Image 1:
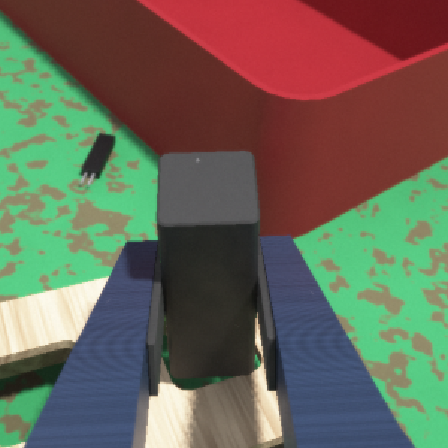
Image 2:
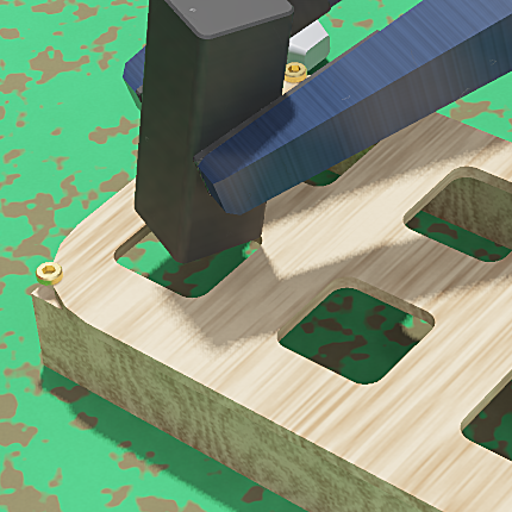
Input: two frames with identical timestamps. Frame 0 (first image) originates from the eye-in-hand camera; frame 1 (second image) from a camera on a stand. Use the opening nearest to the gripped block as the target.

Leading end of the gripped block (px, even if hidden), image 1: (211, 340)
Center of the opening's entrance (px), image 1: (205, 342)
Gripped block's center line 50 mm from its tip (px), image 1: (207, 187)
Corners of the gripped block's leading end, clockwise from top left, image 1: (173, 309), (248, 305), (253, 374), (172, 378)
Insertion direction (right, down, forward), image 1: [-0.11, 0.84, 0.54]
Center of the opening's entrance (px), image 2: (187, 247)
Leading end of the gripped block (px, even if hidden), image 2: (197, 221)
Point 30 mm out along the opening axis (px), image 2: (176, 117)
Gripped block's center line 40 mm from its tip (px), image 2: (216, 45)
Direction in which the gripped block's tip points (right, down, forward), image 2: [-0.04, 0.65, 0.76]
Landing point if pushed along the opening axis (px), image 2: (198, 239)
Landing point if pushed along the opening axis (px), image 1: (210, 352)

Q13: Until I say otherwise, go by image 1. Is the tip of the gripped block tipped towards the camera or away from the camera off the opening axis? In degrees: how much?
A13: Away, 7°

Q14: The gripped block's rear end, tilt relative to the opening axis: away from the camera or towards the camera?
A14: Towards

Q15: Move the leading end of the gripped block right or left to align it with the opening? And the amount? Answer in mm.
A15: Left, 1.4 mm

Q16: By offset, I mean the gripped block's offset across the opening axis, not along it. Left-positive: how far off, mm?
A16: -1.4 mm

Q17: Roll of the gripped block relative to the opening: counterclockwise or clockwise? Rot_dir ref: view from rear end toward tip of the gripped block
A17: Clockwise

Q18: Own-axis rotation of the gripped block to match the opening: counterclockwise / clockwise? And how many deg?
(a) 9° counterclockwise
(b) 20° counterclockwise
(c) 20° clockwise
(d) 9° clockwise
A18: b

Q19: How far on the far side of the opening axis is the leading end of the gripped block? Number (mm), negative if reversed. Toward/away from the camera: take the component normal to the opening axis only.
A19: -2.8

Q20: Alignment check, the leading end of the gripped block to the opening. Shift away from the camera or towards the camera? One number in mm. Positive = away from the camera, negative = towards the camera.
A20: 2.8

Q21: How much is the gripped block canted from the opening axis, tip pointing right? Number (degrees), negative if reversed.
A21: 5

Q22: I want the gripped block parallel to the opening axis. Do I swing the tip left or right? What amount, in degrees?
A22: Left, 5°

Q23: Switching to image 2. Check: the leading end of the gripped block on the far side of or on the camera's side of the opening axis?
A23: Far side

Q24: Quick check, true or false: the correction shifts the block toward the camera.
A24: True
